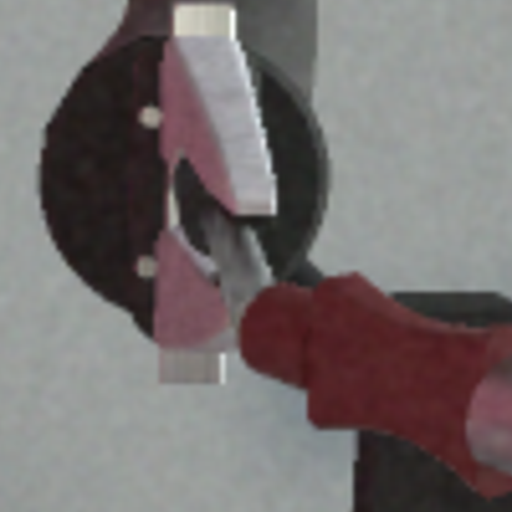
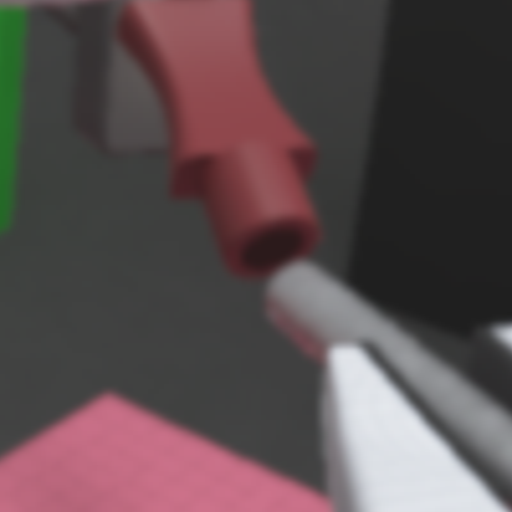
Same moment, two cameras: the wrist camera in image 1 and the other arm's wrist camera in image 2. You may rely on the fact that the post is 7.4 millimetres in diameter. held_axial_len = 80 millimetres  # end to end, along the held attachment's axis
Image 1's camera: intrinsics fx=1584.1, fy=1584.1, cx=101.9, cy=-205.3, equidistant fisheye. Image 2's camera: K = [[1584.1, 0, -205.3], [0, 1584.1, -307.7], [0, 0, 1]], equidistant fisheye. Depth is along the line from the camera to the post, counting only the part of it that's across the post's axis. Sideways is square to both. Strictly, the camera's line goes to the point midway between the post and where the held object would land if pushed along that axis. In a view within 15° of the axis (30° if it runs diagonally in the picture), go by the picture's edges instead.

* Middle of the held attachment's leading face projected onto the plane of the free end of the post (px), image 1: (263, 297)
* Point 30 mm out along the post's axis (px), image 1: (287, 396)
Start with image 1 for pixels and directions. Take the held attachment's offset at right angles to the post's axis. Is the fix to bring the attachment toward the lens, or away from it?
Away from the lens, 3.0 mm.
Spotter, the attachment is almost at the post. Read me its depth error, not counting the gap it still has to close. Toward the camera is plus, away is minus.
+3.0 mm
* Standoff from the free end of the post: 14.1 mm
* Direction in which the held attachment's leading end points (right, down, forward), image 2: [0.09, 0.52, -0.85]
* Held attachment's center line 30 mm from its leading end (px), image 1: (445, 389)
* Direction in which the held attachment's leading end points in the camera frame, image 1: [-0.53, 0.04, 0.85]
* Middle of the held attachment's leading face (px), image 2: (272, 249)
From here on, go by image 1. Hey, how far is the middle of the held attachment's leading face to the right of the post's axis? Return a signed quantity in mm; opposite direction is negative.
+1.4
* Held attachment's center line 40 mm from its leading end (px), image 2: (182, 17)
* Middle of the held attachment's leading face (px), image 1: (275, 328)
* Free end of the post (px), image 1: (260, 321)
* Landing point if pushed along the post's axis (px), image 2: (324, 290)
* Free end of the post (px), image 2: (296, 295)
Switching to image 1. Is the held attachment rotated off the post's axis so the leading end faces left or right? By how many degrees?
Left, 29°
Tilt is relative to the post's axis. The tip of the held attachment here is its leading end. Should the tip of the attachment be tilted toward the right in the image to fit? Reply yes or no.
yes
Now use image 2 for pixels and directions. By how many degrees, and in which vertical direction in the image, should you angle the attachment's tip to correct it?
24° up
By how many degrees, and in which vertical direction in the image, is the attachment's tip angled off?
24° down
